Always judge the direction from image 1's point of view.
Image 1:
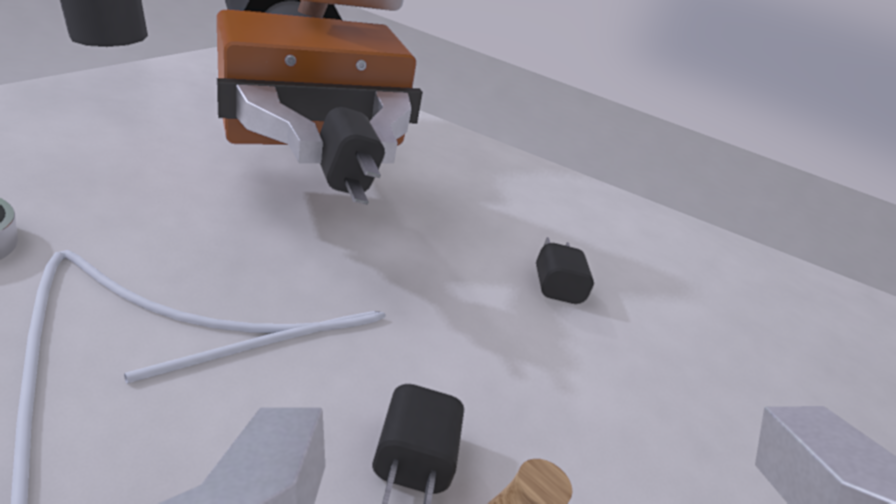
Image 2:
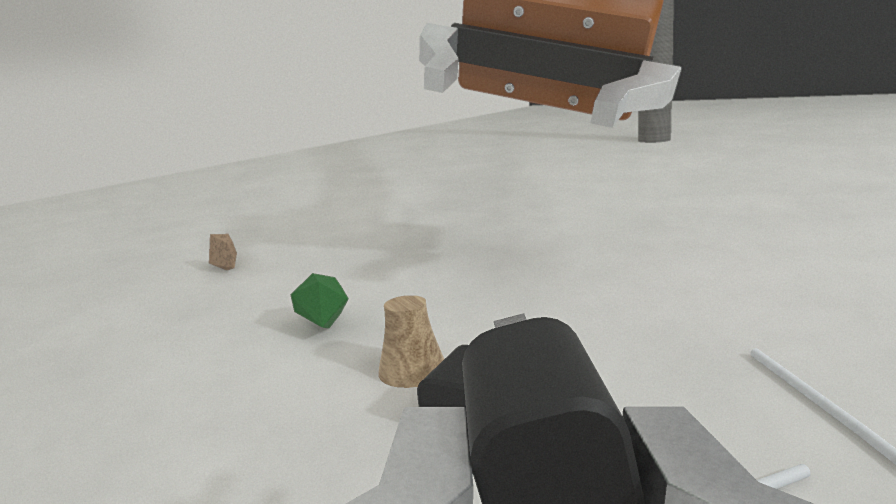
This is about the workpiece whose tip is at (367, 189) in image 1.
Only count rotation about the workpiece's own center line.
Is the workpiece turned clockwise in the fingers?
Yes
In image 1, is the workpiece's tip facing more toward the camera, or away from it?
Toward
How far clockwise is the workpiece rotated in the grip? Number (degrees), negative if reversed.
16
